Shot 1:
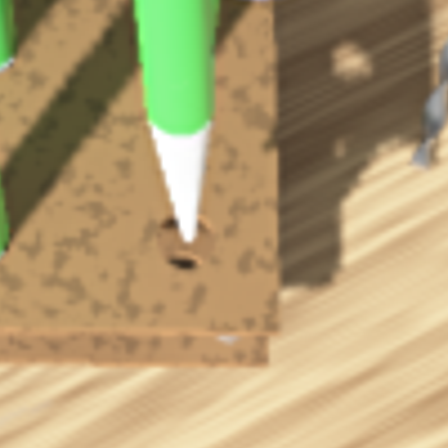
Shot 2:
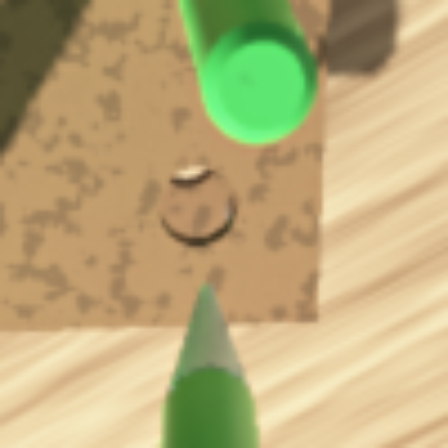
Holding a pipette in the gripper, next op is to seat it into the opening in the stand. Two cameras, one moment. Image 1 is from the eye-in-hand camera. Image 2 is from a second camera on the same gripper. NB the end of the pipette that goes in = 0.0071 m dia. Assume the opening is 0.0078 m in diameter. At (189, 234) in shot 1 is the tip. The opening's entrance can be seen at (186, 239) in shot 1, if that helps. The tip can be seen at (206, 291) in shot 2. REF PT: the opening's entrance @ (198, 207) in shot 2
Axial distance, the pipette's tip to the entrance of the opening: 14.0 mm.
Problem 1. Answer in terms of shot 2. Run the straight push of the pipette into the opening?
Not yet. Swing the pipette's rear end 3° right and 6° farther from the camera, pivoting on its tip. Shift the pipette 0.8 mm right and 3.3 mm closer to the camera. Then push it straight in.
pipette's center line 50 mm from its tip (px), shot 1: (177, 48)
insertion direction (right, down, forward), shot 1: [-0.03, 0.40, 0.92]
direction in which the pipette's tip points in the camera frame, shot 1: [0.04, 0.49, 0.87]
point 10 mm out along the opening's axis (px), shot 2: (205, 241)
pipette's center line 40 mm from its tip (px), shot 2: (209, 429)
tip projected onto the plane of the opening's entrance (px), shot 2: (197, 241)
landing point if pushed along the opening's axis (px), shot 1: (185, 264)
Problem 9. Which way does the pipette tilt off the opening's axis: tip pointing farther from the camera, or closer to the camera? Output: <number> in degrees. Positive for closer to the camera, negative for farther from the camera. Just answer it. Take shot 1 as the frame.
5
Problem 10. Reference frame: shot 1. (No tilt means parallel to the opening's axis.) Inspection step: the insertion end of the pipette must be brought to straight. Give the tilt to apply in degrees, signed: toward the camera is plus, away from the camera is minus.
-5°
